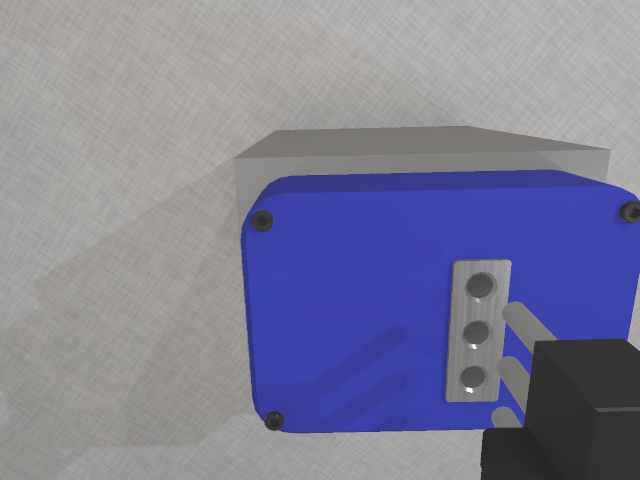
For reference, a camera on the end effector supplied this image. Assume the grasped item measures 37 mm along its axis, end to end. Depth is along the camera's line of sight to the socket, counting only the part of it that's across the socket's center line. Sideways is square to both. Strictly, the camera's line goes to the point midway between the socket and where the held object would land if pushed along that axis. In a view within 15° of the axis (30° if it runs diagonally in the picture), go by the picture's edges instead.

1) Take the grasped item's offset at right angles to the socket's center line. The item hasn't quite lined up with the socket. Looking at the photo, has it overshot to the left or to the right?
It has overshot to the right.
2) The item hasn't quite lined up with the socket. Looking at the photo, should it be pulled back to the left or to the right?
It should be pulled back to the left.
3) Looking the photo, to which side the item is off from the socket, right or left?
Right
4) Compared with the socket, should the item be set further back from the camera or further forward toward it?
Further back
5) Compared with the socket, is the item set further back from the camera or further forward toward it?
Further forward
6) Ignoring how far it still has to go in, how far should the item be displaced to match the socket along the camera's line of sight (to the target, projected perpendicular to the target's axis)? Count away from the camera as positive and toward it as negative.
+1 mm
